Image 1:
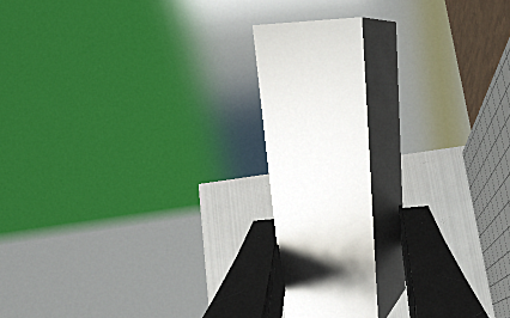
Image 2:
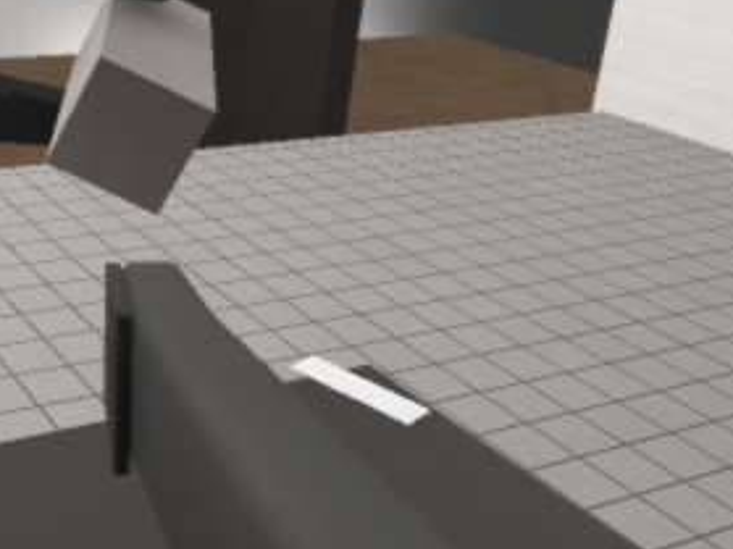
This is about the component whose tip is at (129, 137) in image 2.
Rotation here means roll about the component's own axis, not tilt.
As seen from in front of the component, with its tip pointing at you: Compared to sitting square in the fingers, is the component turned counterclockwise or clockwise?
clockwise
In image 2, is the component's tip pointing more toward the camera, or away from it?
toward
